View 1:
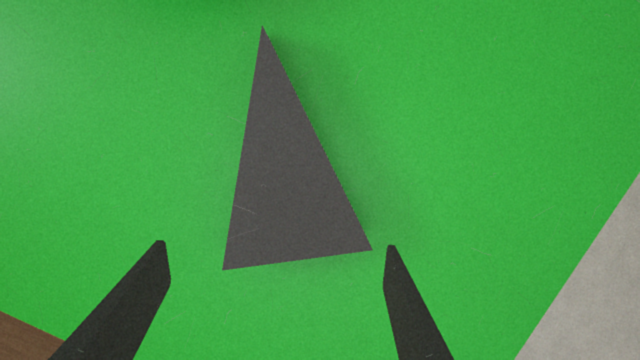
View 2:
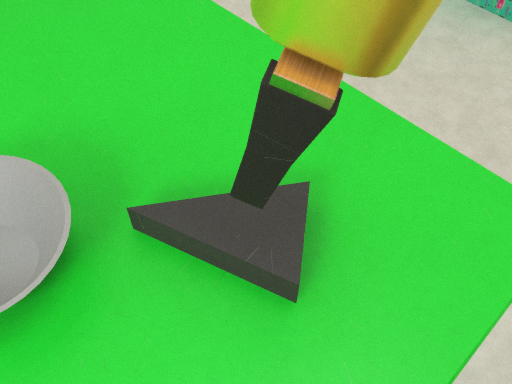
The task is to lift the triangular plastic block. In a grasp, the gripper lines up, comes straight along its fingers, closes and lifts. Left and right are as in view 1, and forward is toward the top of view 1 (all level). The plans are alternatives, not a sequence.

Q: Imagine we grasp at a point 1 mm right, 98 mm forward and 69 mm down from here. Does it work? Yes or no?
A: No

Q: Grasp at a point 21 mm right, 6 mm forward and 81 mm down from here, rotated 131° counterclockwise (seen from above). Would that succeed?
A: No

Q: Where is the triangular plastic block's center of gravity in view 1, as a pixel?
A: (287, 182)

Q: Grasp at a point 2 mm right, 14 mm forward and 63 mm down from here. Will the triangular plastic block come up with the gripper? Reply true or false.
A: false

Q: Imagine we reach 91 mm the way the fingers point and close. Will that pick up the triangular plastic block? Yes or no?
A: Yes

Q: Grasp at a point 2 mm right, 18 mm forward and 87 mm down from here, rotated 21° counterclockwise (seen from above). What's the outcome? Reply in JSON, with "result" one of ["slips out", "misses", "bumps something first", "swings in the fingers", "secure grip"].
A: {"result": "bumps something first"}

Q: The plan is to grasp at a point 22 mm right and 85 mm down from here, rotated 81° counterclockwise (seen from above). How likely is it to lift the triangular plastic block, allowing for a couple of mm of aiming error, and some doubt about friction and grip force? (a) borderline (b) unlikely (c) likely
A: a

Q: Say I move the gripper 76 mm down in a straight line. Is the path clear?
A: No

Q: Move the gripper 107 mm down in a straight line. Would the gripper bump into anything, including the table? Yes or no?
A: Yes
